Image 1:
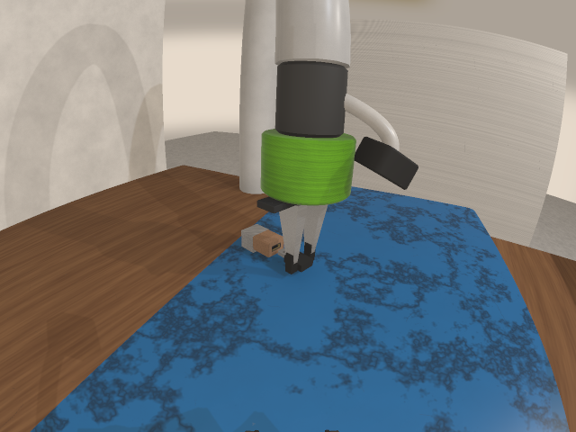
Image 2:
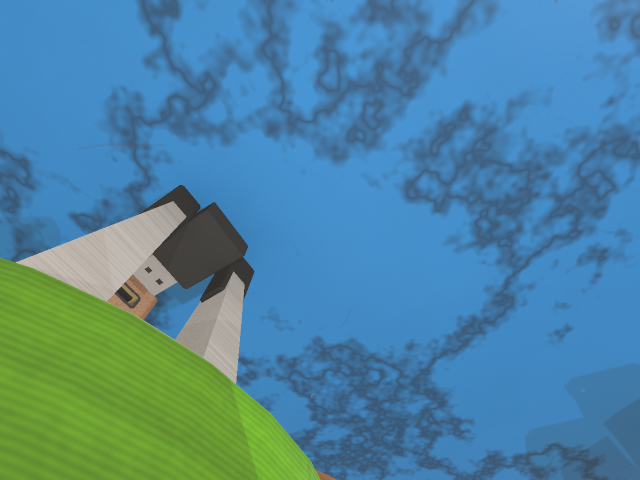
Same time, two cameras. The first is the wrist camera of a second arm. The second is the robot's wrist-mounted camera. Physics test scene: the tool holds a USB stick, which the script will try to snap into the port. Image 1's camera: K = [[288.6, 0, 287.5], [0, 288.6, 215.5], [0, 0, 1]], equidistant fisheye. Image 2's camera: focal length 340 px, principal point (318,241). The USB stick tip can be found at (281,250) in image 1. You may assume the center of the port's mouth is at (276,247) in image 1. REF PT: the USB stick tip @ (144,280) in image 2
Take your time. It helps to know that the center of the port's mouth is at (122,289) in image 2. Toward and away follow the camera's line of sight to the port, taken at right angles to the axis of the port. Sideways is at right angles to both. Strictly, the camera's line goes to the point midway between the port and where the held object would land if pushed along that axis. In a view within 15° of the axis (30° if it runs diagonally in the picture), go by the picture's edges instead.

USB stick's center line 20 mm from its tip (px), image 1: (295,258)
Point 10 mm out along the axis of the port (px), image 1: (283,250)
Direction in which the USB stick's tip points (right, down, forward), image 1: [-0.72, -0.35, 0.60]
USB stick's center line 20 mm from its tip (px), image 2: (190,252)
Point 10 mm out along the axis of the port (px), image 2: (142,276)
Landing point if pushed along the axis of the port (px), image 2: (124,292)
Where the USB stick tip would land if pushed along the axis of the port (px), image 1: (275,247)
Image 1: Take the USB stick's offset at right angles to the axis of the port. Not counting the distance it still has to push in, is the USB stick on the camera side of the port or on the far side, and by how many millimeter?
On the camera side, 1 mm.
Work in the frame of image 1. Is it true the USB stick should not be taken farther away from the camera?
No
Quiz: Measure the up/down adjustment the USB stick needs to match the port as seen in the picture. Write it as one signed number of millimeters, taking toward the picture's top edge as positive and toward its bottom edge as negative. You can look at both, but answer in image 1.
+1 mm
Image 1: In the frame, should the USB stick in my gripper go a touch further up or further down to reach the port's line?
up
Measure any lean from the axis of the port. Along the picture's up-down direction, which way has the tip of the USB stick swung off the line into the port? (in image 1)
Upward
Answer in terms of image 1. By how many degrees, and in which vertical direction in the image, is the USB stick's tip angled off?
3° up
